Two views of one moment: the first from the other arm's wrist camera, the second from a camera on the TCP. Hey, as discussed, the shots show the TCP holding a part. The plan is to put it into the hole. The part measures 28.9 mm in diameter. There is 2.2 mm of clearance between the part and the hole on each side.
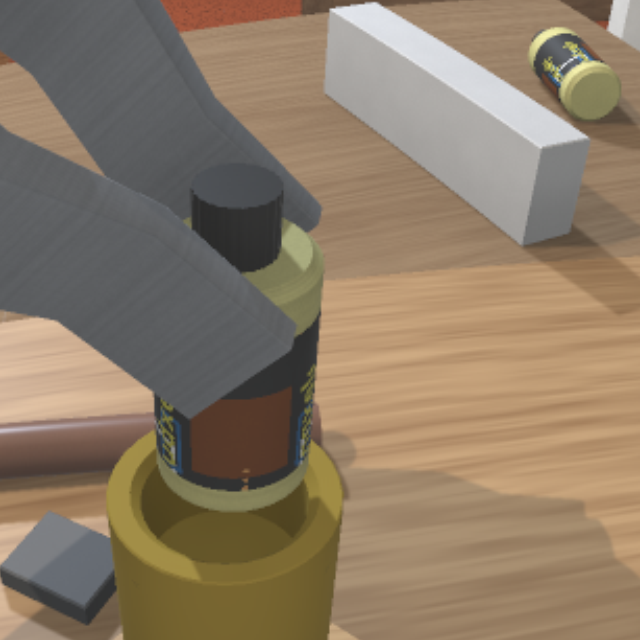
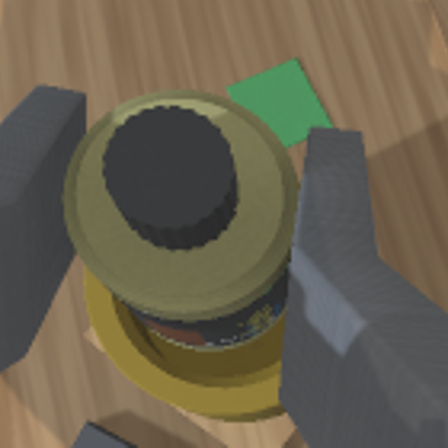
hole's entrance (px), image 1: (224, 491)
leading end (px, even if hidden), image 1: (232, 463)
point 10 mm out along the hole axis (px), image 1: (224, 454)
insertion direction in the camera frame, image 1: [-0.05, 0.64, 0.77]
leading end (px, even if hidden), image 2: (209, 267)
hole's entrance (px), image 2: (220, 282)
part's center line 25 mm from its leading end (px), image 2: (195, 236)
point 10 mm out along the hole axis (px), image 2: (216, 272)
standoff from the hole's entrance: 6.3 mm
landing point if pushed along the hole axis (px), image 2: (211, 274)
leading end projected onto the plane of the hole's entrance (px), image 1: (232, 486)

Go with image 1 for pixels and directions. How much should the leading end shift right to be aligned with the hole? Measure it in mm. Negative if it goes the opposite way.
-1.6

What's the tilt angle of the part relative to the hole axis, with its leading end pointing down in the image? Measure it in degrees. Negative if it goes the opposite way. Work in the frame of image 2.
0
